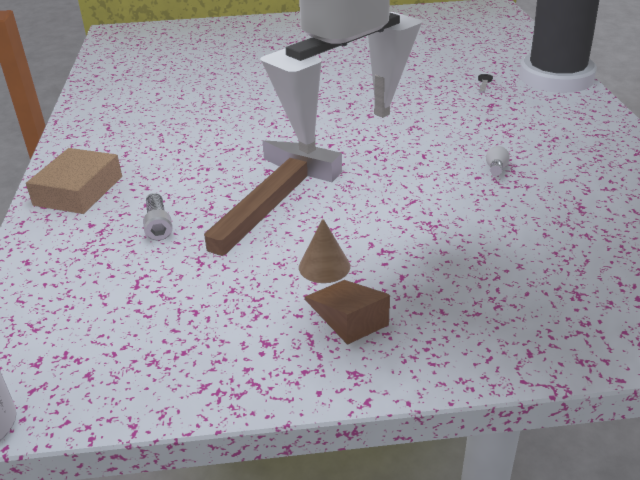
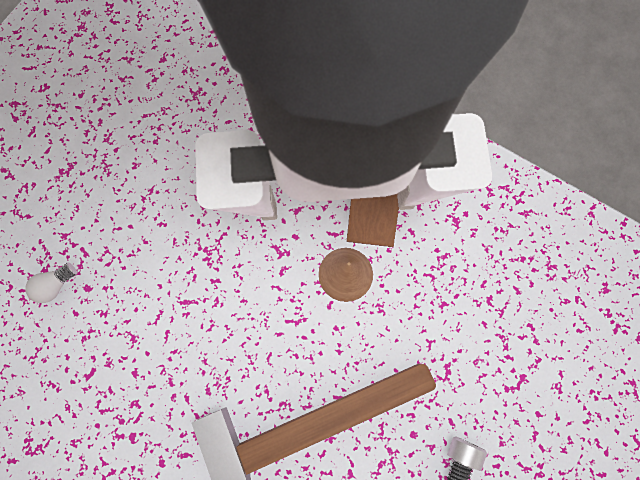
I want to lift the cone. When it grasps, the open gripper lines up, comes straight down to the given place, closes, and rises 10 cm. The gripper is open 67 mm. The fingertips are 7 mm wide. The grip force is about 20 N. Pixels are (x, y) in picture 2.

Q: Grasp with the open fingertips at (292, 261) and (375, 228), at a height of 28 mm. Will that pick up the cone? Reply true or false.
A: false
